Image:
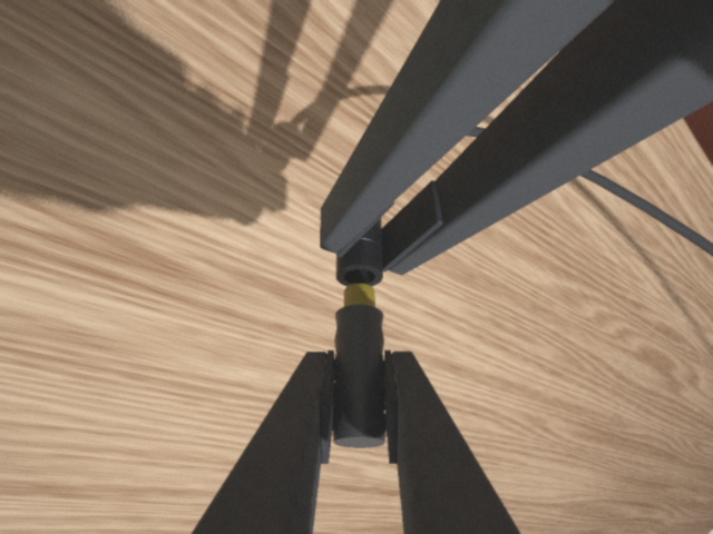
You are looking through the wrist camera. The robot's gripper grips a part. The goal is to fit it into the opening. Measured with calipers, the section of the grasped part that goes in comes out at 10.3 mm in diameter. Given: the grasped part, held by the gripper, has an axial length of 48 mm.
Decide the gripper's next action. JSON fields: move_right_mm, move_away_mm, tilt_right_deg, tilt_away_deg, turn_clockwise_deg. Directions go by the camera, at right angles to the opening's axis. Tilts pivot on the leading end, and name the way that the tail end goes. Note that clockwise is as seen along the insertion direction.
{"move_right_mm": 0.0, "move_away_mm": 0.0, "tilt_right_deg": 0, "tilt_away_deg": 0, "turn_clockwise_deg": 0}
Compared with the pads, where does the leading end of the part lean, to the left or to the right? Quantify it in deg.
0°
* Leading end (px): (359, 290)
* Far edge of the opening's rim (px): (359, 284)
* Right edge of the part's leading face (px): (374, 290)
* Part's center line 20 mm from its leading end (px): (359, 347)
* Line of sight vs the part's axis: 61°
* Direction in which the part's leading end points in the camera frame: [0.00, -0.85, 0.52]
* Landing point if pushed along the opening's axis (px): (359, 277)
